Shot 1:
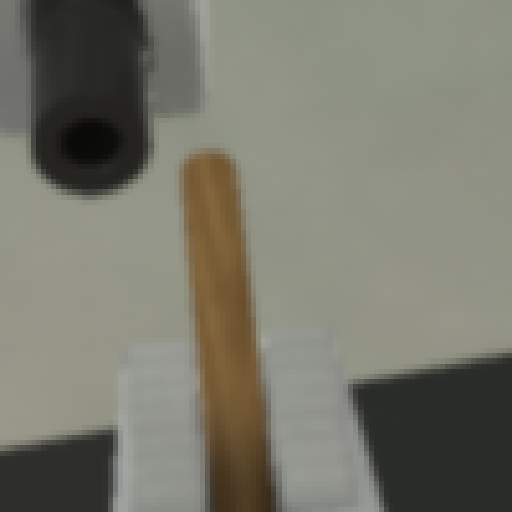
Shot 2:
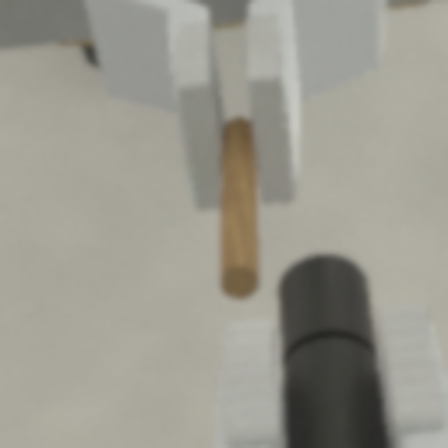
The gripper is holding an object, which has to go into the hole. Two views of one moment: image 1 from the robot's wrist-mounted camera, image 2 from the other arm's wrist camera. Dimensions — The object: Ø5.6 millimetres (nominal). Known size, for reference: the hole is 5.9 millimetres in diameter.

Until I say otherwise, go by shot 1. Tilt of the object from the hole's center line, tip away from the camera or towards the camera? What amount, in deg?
6° towards
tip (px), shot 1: x=208, y=171
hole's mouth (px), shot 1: x=90, y=146
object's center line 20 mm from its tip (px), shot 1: x=224, y=319
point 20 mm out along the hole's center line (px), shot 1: x=94, y=272
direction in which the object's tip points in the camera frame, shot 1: [-0.03, -0.79, 0.61]
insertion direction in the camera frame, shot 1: [-0.02, -0.72, 0.69]
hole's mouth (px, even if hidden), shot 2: x=323, y=290
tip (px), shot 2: x=239, y=282
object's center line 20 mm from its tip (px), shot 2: x=239, y=209
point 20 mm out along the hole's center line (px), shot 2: x=314, y=201
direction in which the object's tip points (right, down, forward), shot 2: [0.01, 0.65, -0.76]
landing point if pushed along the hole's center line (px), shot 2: x=240, y=305
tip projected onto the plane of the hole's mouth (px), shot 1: x=205, y=143
